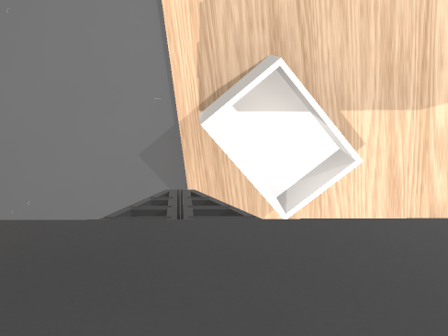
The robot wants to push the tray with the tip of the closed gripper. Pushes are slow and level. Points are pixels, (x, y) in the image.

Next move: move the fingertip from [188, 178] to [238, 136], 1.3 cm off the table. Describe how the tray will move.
It slides, and turns clockwise by about 20° (seen from above).
